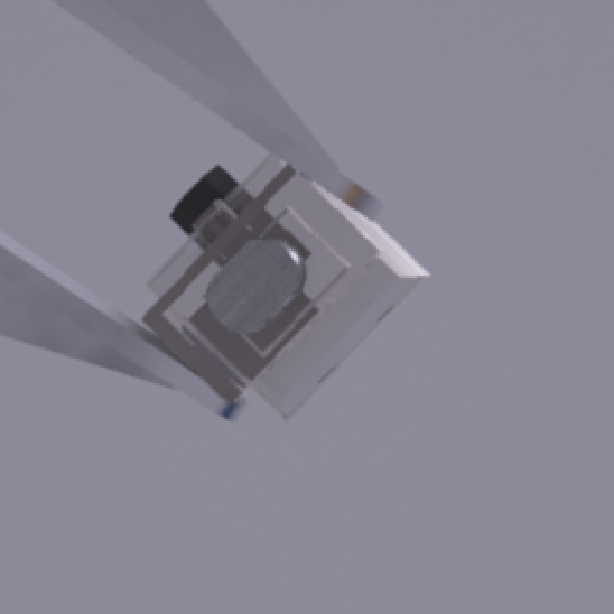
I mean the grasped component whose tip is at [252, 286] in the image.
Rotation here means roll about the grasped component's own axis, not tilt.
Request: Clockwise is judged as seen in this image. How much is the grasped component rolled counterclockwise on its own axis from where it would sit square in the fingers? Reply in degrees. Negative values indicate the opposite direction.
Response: -9.3

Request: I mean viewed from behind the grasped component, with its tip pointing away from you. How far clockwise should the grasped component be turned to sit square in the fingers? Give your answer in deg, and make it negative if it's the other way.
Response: 9.3

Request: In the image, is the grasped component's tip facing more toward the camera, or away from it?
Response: Toward
